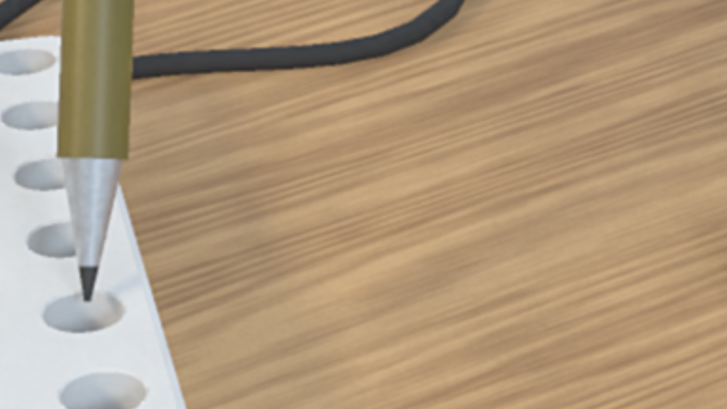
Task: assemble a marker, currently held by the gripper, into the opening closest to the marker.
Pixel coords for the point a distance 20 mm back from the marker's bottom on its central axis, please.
[91, 185]

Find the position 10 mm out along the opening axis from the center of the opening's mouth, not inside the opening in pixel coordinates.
[79, 259]

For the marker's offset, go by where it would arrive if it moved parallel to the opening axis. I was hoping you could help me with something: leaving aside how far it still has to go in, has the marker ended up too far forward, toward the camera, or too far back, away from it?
back

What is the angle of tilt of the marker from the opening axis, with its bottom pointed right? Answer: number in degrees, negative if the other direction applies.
-6.8

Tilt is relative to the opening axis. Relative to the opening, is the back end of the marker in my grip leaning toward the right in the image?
Yes

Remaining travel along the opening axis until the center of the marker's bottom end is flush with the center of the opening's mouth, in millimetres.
0.4 mm

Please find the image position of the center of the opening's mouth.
[83, 310]

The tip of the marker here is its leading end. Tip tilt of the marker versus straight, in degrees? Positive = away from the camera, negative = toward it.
-26.9°

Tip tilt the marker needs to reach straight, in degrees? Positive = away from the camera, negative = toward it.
+26.9°

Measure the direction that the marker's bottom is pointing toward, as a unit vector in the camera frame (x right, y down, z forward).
[-0.04, 1.00, 0.00]

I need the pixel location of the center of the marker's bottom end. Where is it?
[87, 301]

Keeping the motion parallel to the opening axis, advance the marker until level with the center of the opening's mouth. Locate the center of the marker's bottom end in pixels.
[87, 303]
